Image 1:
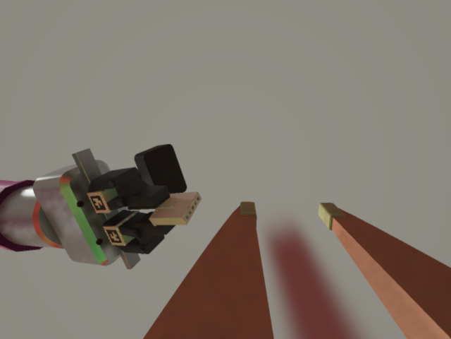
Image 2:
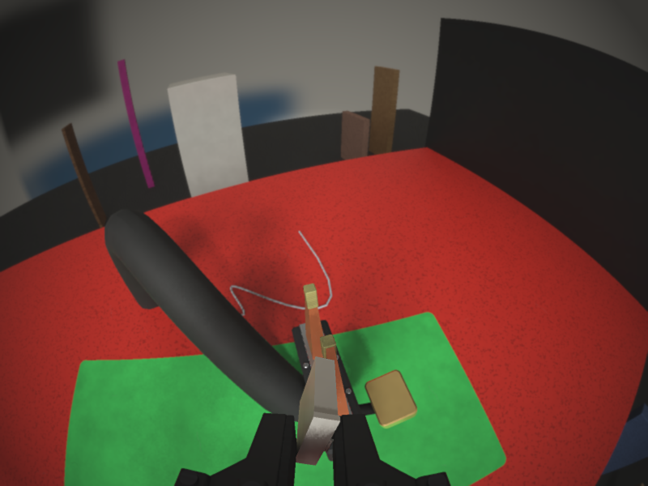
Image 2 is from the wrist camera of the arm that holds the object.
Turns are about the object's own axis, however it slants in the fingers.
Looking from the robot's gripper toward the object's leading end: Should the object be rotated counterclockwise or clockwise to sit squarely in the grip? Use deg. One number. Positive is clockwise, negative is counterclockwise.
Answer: -15

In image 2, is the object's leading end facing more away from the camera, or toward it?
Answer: away

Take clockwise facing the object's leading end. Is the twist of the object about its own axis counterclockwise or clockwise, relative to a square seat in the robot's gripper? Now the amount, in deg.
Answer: counterclockwise, 15 degrees

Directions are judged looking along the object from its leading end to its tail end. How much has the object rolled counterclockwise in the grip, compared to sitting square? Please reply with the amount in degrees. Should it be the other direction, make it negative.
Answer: +15
